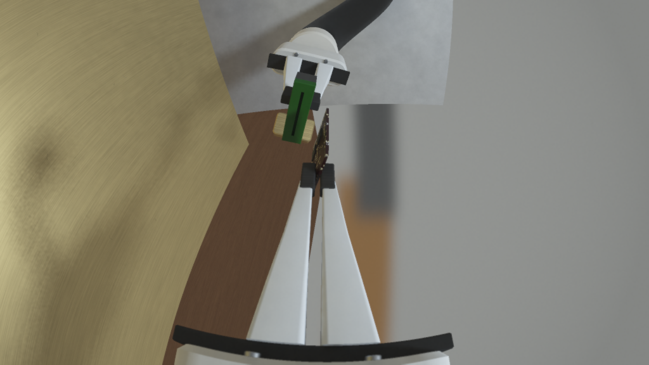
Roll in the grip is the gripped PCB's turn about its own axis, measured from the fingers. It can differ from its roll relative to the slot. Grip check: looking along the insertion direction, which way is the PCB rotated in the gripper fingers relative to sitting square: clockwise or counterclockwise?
Clockwise
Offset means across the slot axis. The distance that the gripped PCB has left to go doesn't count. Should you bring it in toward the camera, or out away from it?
In toward the camera
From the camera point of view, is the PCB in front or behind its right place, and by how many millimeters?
Behind, 3.2 mm
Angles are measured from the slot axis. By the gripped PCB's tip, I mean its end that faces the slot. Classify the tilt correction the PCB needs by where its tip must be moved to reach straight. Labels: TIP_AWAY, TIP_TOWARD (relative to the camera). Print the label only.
TIP_AWAY
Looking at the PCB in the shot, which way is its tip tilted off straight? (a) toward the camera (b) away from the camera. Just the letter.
a
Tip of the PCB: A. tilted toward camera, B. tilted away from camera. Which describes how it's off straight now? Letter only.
A
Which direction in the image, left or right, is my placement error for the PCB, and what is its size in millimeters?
Right, 17.2 mm
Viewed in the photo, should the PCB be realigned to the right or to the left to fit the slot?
Left
